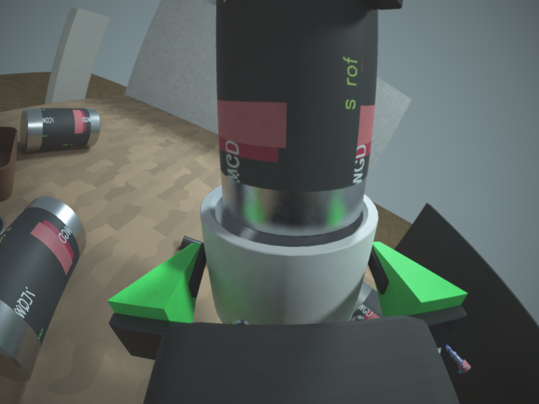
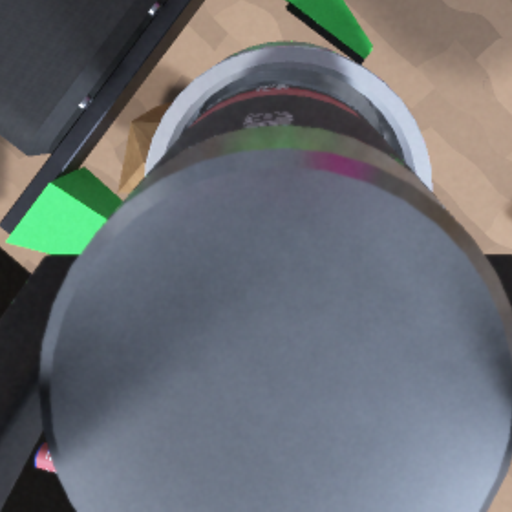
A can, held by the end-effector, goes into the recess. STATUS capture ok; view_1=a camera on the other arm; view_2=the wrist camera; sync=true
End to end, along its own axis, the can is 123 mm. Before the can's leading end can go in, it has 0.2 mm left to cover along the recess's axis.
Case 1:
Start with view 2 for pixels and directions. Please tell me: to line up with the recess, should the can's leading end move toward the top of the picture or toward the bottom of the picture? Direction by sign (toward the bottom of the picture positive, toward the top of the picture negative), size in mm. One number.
0.0
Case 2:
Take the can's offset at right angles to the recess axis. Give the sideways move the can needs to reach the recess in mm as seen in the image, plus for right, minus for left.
+2.0 mm
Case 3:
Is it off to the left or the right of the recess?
left
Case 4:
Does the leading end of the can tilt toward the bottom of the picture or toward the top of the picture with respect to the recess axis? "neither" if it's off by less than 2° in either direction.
neither
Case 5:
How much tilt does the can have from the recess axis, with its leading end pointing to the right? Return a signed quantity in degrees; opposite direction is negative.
0
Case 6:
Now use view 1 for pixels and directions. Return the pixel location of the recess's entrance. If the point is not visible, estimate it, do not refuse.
[289, 201]
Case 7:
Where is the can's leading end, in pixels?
[292, 202]
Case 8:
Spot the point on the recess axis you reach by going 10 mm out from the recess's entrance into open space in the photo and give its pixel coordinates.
[290, 180]
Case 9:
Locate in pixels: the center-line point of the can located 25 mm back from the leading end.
[294, 148]
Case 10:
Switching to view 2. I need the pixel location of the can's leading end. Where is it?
[281, 190]
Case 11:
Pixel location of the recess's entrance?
[288, 190]
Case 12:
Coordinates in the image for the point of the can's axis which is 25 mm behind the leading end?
[281, 211]
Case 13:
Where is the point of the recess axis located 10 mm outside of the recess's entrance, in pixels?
[288, 197]
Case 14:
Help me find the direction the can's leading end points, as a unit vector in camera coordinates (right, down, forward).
[0.00, -0.06, 1.00]
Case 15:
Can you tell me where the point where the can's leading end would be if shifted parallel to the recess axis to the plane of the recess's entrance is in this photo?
[281, 190]
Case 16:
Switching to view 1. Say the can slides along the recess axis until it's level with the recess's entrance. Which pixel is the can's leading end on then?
[292, 202]
